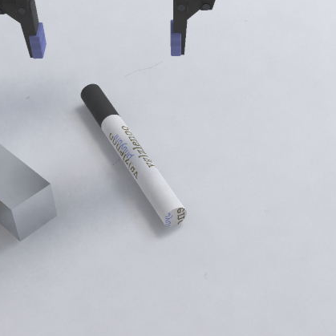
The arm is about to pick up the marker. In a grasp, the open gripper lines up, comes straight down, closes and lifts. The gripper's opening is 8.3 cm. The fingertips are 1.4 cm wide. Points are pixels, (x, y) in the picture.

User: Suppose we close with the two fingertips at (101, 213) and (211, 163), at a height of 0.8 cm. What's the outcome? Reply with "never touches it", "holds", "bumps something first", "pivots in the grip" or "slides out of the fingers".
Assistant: holds
